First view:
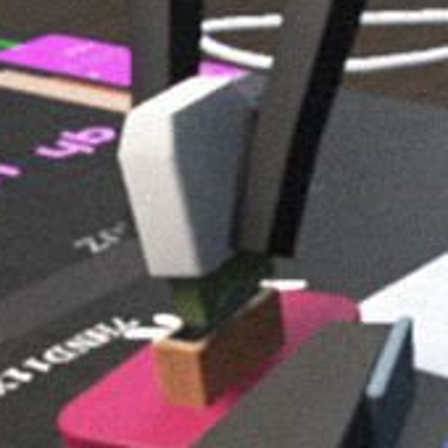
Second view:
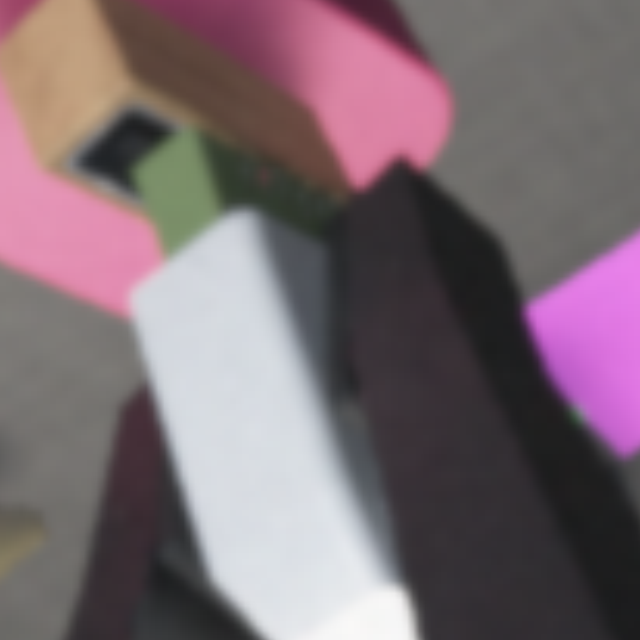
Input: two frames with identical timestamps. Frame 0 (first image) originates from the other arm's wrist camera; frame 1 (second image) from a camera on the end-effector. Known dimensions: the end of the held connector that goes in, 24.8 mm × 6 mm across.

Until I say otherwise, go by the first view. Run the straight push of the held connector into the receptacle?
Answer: No. Swing the held connector's tail end 5° right and 3° toward the camera, pivoting on its tip. Shift the held connector 3 mm left and 3 mm away from the camera. Then guide it straight in.
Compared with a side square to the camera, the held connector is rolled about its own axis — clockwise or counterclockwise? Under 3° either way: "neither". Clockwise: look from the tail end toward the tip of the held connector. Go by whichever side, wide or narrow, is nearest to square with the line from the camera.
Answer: Clockwise
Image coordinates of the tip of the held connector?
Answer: (229, 297)
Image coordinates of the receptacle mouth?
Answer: (217, 312)
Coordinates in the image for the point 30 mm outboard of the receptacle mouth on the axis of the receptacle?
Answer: (194, 158)
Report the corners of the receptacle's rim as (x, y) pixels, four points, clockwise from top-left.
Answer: (164, 339), (238, 283), (267, 288), (194, 344)
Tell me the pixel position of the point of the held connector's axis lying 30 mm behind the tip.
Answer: (191, 140)
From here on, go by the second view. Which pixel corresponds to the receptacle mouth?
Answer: (212, 193)
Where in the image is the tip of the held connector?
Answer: (272, 202)
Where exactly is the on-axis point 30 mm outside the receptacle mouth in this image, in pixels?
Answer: (361, 505)
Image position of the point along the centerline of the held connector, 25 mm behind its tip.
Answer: (372, 485)
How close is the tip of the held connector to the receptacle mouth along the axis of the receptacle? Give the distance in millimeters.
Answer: 4 mm
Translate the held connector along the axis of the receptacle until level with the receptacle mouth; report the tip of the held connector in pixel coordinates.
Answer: (253, 165)
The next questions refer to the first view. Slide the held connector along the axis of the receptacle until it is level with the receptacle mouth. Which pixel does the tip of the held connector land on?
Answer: (232, 317)
